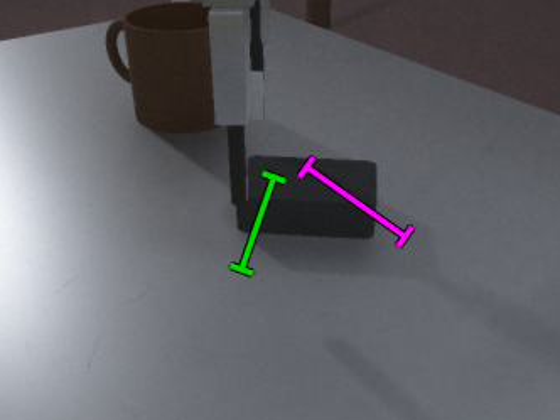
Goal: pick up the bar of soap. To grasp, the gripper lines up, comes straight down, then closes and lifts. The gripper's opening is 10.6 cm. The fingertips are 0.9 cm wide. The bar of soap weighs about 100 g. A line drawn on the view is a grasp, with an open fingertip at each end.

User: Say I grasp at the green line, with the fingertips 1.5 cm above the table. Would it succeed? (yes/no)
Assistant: no
